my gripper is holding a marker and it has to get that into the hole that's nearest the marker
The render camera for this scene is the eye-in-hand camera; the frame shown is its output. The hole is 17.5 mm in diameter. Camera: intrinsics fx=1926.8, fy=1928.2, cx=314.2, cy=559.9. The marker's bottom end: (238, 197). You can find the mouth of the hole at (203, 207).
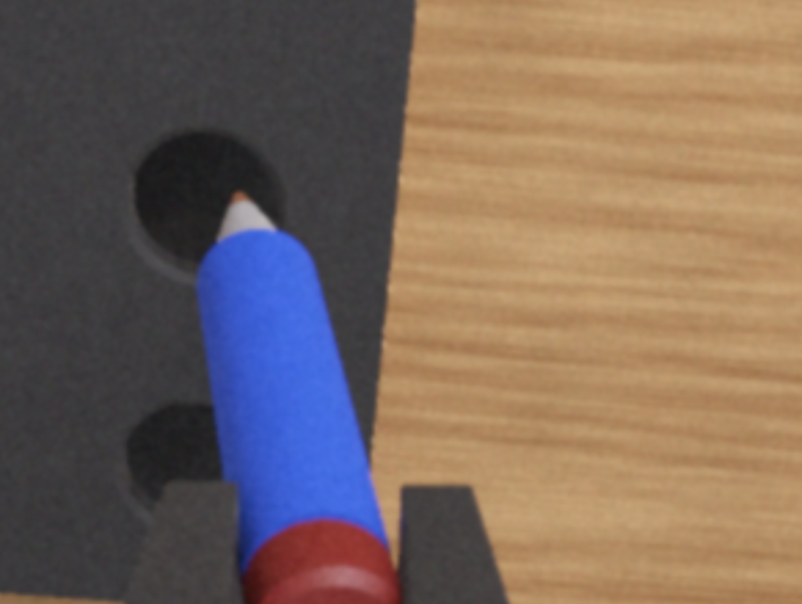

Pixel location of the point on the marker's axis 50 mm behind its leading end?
(282, 409)
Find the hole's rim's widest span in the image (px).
149 px
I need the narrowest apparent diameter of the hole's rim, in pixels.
141 px
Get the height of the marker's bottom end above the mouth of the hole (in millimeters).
10.5 mm
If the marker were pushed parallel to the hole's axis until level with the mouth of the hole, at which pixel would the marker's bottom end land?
(244, 167)
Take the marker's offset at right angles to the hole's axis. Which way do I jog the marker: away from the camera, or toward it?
away
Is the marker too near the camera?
Yes
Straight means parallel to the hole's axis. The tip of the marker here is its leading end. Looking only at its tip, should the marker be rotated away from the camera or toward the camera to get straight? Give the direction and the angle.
Away from the camera, 2°
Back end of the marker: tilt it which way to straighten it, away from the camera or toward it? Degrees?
Toward the camera, 2°
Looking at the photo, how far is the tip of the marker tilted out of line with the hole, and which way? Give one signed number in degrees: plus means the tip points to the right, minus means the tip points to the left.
-8°
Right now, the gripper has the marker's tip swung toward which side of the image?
Left
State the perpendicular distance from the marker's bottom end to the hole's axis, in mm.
6.9 mm
